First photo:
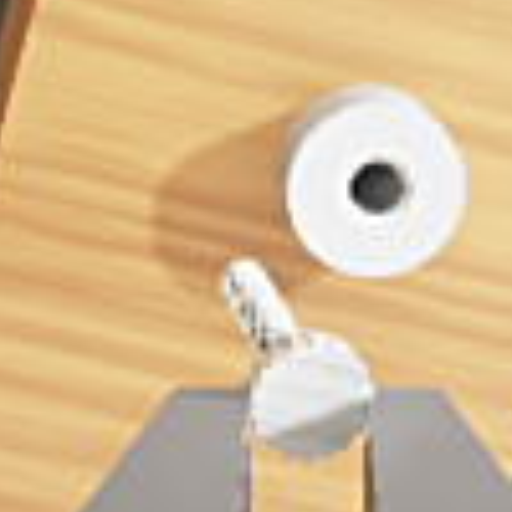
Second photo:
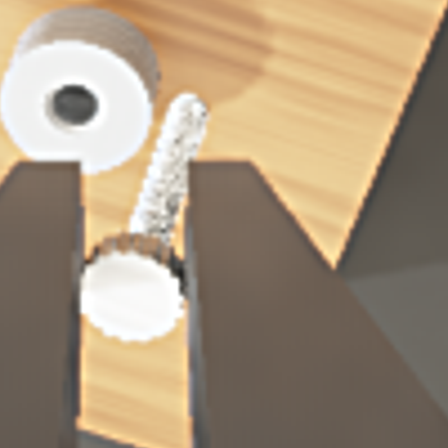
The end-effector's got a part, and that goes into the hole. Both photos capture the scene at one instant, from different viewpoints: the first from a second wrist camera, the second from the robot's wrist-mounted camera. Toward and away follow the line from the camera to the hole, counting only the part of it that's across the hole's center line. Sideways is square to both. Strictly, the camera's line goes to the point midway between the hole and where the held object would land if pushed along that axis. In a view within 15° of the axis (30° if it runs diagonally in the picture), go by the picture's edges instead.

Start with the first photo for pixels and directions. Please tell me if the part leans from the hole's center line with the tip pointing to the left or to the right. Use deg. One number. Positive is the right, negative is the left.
-2.4
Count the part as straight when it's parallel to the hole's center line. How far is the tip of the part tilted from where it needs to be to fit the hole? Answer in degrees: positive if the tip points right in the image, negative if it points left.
-2.4°
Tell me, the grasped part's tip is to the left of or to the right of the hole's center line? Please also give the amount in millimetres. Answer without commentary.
11.0 mm left
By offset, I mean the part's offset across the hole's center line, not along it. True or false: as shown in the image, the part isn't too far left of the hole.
False
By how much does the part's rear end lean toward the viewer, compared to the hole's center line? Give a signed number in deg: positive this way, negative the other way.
-1.3
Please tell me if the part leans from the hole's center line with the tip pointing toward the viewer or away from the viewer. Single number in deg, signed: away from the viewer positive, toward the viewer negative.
-1.3
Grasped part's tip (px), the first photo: [242, 281]
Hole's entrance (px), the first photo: [376, 190]
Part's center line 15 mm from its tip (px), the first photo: [282, 351]
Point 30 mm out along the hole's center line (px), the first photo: [464, 319]
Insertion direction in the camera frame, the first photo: [-0.14, -0.25, 0.96]
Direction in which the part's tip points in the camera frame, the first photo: [-0.19, -0.25, 0.95]
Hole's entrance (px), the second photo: [74, 108]
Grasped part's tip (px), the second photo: [190, 110]
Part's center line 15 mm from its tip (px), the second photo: [155, 217]
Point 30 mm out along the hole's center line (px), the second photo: [2, 333]
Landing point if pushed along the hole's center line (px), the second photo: [199, 70]
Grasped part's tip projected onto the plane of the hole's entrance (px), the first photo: [232, 256]
